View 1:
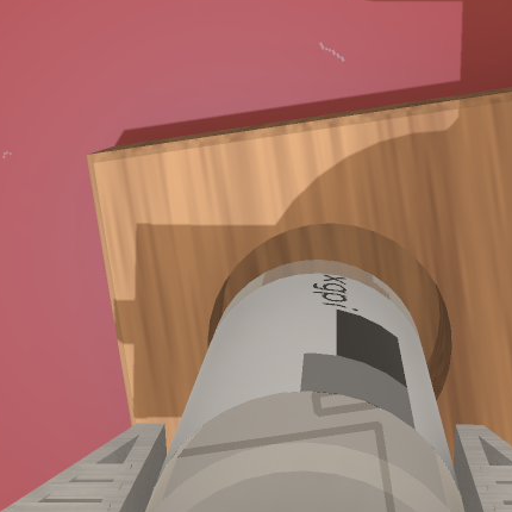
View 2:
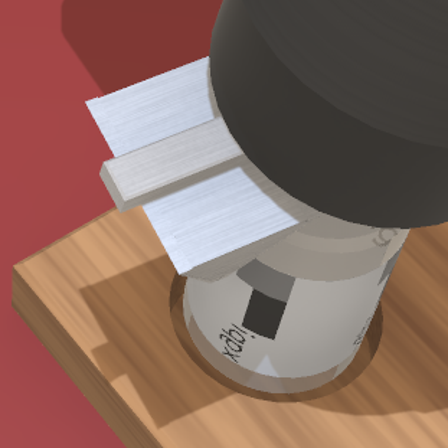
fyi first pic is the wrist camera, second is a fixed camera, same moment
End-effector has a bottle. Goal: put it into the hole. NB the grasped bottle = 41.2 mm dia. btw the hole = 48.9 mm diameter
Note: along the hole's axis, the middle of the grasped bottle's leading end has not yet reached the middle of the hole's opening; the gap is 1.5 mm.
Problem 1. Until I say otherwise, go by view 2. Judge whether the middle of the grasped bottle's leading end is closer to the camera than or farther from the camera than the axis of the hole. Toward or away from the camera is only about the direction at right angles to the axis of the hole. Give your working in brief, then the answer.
View 2: leading end at (271,315), hole at (275,308)
View 1: leading end at (317,356), hole at (329,344)
Let g be the gap along the axis, d the offset away from view 2's camera, and s the offset to the right in view 2
s ≈ -0.5 mm
In view 2 it looks -1.7 mm out along the axis: 0.55 g + 0.83 d = -1.7
In view 1 it looks 2.5 mm out along the axis: 0.35 g - 0.72 d + 0.59 s = 2.5
Solving: g = 1.6 mm, d = -3.1 mm
Answer: closer
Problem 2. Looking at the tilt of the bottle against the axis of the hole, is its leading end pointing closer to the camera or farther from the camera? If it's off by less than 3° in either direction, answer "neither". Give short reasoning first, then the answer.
If it were straight, the bottle would be seen about 33° from end-on
It's seen about 31° from end-on
Its back end leans 33 - 31 = 2° closer to the camera, so its leading end points farther from the camera
Answer: neither
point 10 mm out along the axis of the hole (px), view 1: (328,364)
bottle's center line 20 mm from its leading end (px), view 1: (314,410)
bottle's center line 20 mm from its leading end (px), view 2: (286,271)
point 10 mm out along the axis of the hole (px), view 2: (281,284)
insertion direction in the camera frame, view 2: [0.00, 0.65, 0.76]
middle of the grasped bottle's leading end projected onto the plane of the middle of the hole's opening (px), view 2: (271,318)
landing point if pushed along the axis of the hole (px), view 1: (317,353)
